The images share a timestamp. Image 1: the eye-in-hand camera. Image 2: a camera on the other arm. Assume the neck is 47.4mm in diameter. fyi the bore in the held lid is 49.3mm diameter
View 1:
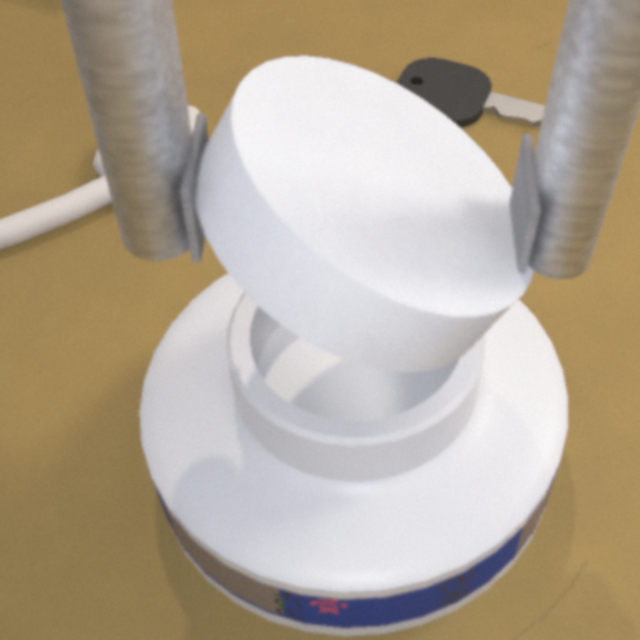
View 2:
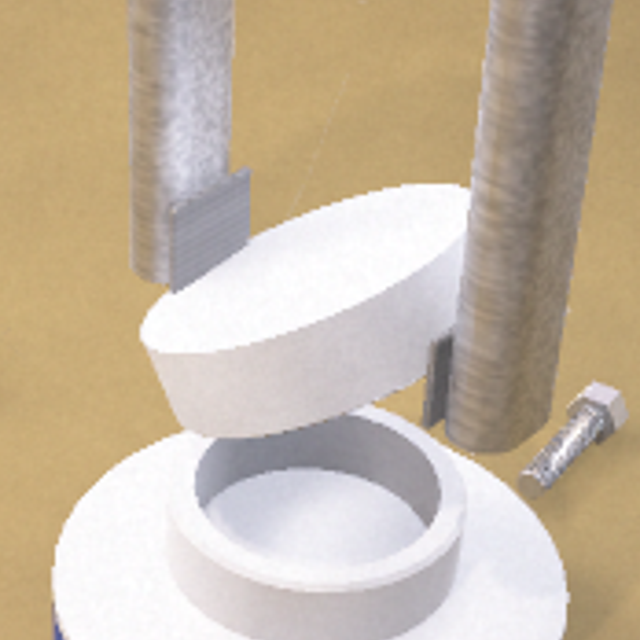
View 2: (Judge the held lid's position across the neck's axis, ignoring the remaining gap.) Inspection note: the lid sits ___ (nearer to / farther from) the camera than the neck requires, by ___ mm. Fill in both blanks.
Farther from, 0.6 mm

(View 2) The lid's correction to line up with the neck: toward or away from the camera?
Toward

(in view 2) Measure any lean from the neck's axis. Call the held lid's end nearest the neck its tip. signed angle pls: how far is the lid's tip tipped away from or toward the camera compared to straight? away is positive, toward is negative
-15°

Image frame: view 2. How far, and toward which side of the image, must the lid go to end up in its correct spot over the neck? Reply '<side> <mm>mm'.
left 1.4mm

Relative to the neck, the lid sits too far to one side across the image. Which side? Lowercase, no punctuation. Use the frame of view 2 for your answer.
right

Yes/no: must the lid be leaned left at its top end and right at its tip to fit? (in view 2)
no

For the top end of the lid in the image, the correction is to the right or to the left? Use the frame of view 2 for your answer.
right
